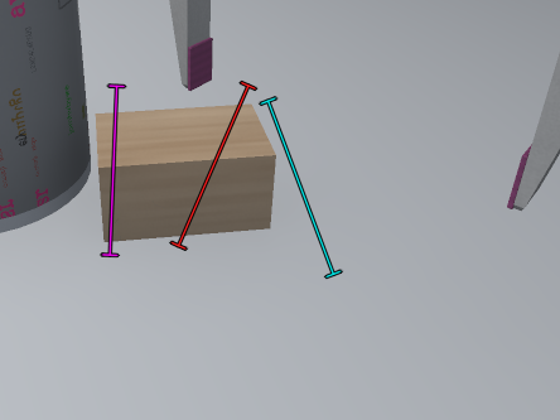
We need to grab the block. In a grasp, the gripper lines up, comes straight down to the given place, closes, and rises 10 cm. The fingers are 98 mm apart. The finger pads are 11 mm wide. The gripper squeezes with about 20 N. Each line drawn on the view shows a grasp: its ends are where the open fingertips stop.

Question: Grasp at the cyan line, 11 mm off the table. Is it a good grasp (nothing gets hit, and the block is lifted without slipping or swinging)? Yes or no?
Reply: No
